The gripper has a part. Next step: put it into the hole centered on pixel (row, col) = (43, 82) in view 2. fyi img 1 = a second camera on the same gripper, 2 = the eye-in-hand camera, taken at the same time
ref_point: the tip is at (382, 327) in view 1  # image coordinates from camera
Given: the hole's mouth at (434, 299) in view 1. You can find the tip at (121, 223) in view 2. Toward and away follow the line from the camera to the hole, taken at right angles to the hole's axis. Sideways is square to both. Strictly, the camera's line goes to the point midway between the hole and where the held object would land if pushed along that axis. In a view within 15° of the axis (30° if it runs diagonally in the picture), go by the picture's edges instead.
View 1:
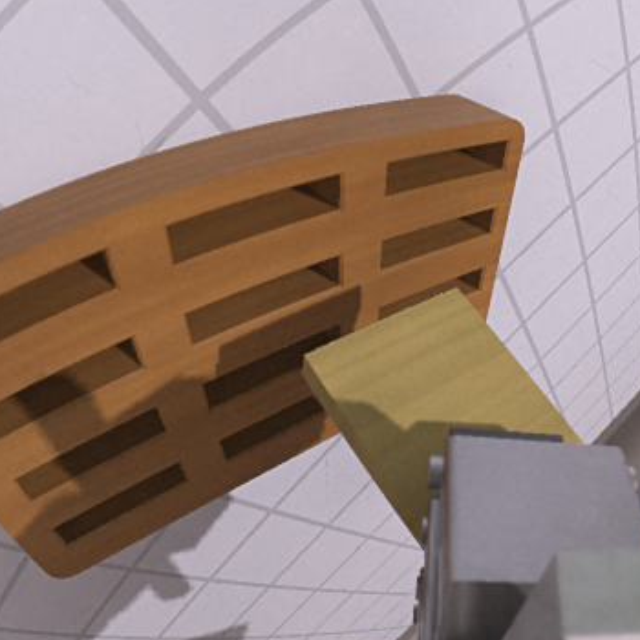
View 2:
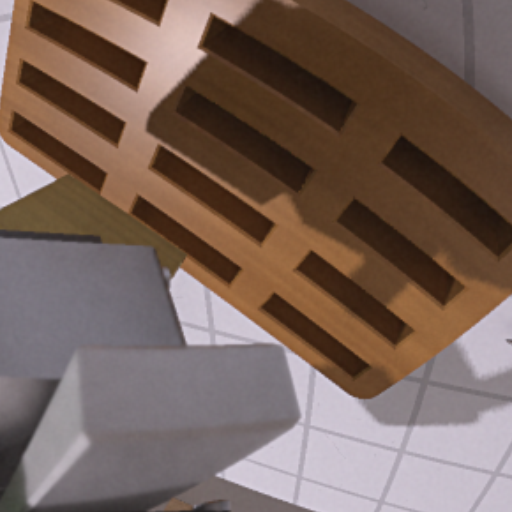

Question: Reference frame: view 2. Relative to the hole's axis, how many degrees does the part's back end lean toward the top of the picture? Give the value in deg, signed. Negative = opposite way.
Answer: 7
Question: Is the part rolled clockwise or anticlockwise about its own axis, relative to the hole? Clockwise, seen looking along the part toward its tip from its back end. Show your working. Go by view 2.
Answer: Across its tip, its midline runs from (64, 184) to (181, 265)
Matched to the hole, that would run from (64, 182) to (180, 266)
So it's rolled about 2° anticlockwise
=> anticlockwise
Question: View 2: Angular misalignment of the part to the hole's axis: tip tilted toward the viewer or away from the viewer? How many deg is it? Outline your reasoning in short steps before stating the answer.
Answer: If it were straight, the part would be seen about 49° from end-on
It's seen about 34° from end-on
Its back end leans 49 - 34 = 15° toward the viewer, so its tip points away from the viewer
=> away, 15°
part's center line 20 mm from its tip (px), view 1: (443, 408)
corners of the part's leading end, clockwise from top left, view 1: (303, 354), (456, 286), (447, 306), (301, 374)
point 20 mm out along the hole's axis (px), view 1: (482, 339)
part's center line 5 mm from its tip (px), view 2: (111, 230)
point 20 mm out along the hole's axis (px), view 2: (34, 69)
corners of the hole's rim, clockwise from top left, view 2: (31, 1), (144, 63), (135, 89), (27, 27)
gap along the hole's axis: 24.0 mm
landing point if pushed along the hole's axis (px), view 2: (167, 175)
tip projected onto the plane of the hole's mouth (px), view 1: (320, 269)
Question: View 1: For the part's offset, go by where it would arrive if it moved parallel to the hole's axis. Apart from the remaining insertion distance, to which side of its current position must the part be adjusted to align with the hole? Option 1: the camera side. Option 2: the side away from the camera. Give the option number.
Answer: 2
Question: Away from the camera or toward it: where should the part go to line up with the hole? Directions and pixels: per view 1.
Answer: Away from it
